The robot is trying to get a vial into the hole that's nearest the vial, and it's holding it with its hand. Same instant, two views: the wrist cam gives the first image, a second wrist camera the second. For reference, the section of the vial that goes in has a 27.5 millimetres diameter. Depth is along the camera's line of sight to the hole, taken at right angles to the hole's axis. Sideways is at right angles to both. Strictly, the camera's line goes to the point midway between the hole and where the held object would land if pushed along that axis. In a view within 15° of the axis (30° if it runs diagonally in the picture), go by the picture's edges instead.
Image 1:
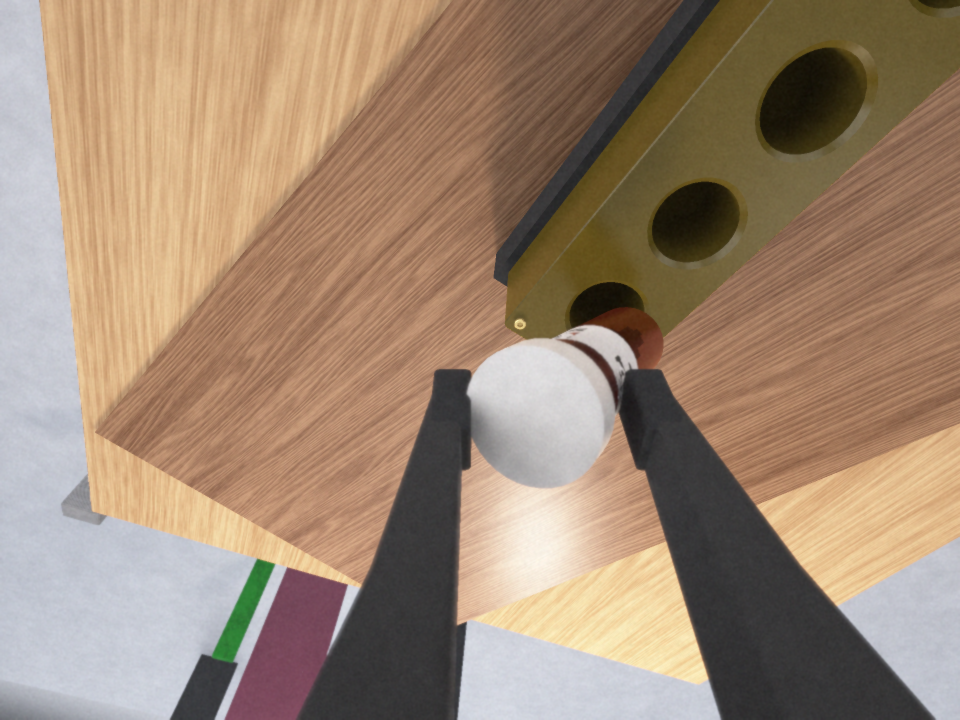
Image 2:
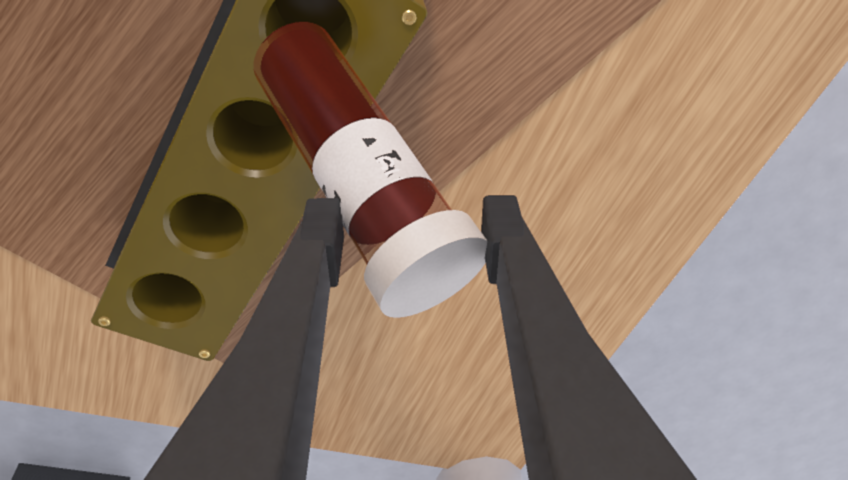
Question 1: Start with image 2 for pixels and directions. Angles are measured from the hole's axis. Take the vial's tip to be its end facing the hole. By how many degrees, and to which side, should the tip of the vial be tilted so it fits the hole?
28.7° to the right

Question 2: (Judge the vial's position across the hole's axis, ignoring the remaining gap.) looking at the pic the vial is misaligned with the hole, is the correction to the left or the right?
to the right

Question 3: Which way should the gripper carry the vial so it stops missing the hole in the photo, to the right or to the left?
It should carry it to the right.

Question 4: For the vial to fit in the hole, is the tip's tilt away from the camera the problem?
No

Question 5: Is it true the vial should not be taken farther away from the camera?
Yes

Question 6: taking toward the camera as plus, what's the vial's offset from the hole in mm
-2 mm

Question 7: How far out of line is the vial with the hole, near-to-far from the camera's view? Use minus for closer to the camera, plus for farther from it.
+2 mm
